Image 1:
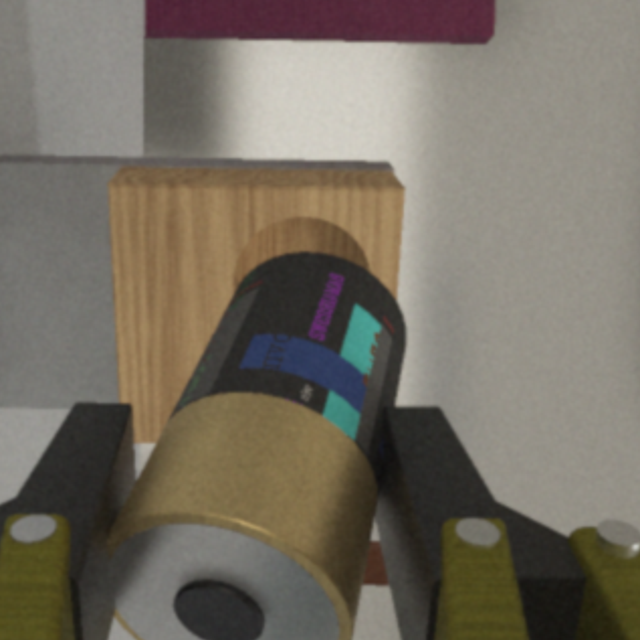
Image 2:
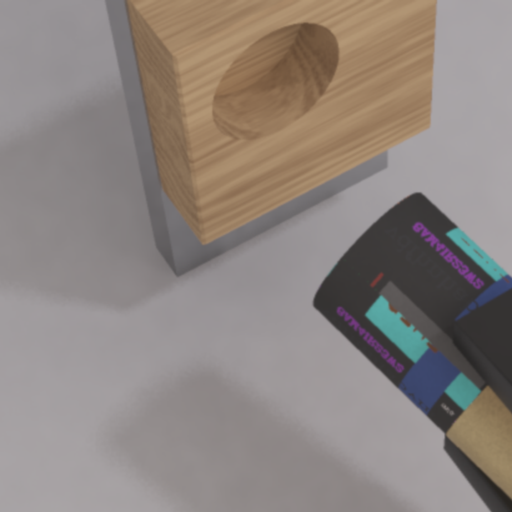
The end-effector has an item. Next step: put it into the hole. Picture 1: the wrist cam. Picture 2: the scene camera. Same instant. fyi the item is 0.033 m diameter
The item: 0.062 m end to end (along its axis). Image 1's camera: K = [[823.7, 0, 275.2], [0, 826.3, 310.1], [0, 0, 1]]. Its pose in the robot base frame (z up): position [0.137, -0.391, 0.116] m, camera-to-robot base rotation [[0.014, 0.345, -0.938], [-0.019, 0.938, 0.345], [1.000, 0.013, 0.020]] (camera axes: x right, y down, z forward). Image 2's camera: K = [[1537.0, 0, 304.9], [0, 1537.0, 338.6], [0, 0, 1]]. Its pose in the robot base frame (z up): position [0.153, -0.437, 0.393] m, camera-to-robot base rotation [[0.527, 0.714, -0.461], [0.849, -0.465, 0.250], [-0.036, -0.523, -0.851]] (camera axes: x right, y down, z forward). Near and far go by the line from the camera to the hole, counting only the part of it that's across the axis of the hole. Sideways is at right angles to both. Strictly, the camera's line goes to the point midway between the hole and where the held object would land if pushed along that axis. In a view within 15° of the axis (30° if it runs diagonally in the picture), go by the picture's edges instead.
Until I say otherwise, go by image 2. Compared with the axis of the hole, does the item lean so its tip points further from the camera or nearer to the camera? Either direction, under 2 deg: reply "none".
nearer
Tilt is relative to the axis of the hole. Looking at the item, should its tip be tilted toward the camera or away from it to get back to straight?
away
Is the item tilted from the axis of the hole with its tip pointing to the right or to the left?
left
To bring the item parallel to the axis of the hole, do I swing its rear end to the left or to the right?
left
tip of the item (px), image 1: (316, 329)
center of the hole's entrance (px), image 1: (302, 284)
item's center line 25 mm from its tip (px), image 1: (285, 418)
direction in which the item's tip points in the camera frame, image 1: [0.23, -0.54, 0.81]
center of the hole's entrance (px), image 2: (276, 83)
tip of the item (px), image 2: (366, 249)
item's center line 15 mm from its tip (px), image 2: (417, 297)
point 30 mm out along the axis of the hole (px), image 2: (347, 170)
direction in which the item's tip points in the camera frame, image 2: [-0.71, -0.69, 0.17]
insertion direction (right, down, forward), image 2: [-0.53, -0.71, 0.46]
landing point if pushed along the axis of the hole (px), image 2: (246, 97)
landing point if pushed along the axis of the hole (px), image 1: (304, 253)
